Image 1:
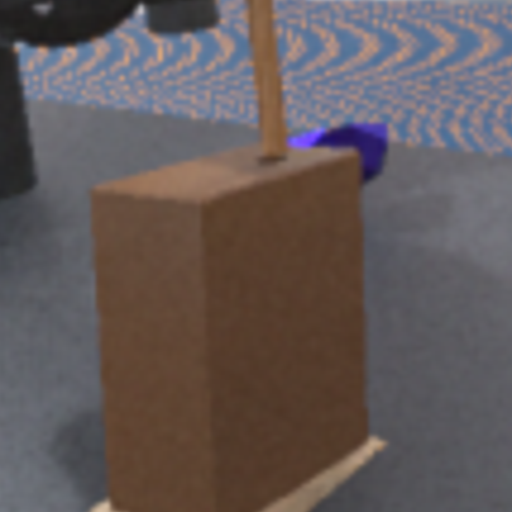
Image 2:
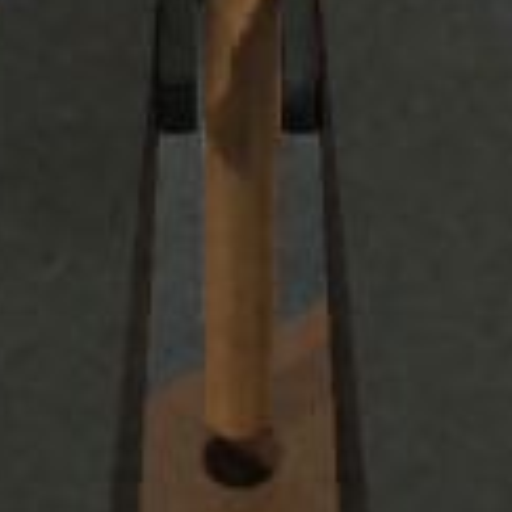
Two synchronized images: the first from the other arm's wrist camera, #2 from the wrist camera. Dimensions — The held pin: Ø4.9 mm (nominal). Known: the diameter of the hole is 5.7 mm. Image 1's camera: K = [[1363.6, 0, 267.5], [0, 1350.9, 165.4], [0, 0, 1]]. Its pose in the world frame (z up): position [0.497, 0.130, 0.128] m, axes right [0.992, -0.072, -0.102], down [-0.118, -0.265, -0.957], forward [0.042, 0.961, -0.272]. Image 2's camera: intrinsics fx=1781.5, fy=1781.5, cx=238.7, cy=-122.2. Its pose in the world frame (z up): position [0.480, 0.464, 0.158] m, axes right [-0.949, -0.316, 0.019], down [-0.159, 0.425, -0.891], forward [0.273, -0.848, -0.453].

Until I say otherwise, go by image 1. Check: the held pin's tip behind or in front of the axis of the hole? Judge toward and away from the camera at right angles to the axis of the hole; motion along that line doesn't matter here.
in front
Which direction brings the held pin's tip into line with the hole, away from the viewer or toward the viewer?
away
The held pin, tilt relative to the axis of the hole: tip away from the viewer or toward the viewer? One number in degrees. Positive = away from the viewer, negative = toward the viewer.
2
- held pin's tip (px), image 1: (275, 153)
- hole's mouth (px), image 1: (271, 159)
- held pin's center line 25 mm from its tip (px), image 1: (261, 18)
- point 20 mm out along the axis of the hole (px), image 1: (267, 52)
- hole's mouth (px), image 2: (241, 454)
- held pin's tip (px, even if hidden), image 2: (239, 417)
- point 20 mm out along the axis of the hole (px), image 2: (219, 249)
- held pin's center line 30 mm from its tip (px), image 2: (239, 93)
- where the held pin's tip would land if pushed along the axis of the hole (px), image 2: (240, 431)
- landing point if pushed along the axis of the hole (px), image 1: (276, 161)
